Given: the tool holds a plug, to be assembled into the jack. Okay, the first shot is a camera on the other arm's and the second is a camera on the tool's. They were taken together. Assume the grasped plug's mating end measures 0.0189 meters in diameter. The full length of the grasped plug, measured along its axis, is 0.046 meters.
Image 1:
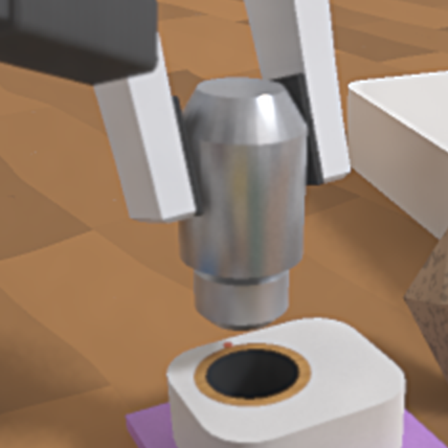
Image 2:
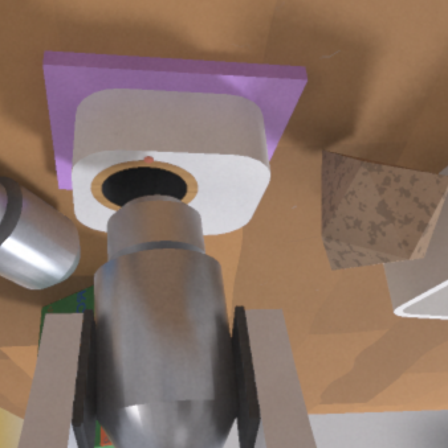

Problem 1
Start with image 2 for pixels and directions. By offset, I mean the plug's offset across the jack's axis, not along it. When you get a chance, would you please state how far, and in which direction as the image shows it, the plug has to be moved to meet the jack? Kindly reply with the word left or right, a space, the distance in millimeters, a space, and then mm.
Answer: left 2 mm
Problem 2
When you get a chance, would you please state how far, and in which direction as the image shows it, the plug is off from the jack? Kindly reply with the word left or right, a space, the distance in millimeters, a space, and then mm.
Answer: right 2 mm
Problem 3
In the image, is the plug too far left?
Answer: No
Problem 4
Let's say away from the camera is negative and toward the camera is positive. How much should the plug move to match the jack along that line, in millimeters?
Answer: -7 mm
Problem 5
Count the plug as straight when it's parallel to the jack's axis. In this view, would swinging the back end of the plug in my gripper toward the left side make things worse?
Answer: No
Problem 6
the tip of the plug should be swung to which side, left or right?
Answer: right
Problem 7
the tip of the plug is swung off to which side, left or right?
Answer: left
